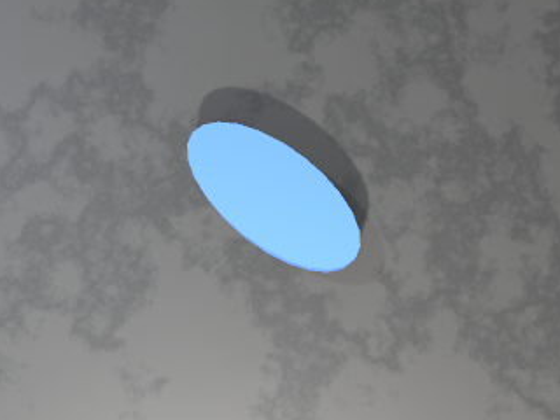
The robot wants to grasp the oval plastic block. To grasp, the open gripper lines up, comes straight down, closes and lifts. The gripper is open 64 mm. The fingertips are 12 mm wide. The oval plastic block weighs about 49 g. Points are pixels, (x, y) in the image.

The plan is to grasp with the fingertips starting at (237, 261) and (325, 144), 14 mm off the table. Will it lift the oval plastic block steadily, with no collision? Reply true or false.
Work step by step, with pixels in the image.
Way in: clear.
The fingers overlap it by 5 mm from their tips.
Width at the pads: 42 mm
Once gripped, the pads press on it head-on.
Weight: about 49 g
Center of mass: (273, 198), 4 mm horizontally from the middle of where it's gripped
The pads can hold that.
Answer: true
